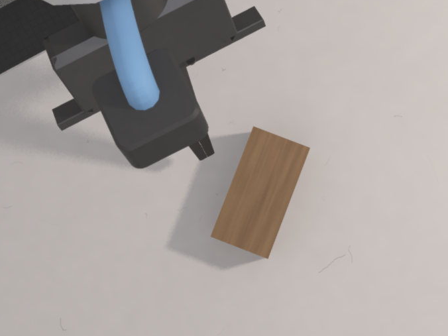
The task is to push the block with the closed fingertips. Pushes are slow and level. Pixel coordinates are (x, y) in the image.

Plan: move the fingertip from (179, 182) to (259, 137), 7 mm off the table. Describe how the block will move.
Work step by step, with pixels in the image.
In the image, it goes mostly right.
The center of mass is at (260, 193).
The push's line passes above the center of mass.
Pushing right, above the center of mass, turns it clockwise.
Answer: It slides, and turns clockwise by about 10° (seen from above).
